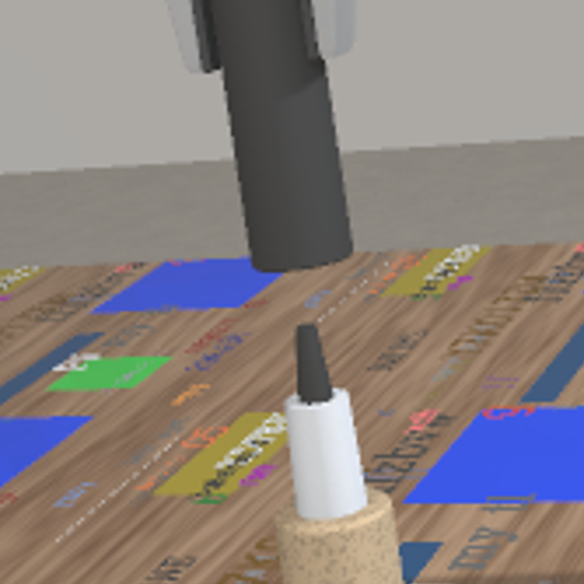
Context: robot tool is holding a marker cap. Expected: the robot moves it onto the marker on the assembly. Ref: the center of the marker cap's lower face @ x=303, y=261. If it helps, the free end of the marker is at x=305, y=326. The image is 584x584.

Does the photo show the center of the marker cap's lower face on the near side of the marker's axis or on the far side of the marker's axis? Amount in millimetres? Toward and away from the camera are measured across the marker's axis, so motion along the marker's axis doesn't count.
far side, 2.4 mm

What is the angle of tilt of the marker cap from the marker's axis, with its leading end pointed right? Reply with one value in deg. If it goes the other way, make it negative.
0

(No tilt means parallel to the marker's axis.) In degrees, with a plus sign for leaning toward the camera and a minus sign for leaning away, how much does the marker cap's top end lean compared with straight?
-4°

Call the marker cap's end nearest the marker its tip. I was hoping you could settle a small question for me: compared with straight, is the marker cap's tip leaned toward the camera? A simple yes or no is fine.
Yes
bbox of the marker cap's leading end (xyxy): [252, 249, 354, 273]
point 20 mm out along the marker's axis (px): x=283, y=175
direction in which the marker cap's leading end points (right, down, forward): [0.15, 0.99, 0.08]
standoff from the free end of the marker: 8.0 mm
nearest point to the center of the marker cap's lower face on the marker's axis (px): x=296, y=266
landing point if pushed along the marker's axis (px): x=311, y=320
